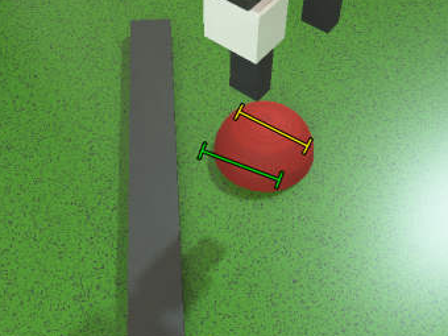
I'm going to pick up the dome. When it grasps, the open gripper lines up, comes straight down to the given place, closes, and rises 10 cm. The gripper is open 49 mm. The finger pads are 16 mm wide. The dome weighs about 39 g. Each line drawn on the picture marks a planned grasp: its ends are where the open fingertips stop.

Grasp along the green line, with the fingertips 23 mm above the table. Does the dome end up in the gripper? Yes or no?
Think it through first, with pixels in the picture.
Open fingertips: (202, 150) and (279, 180)
Way in: clear.
Between the pads: nothing. They close 3 mm to the side of it.
Answer: No
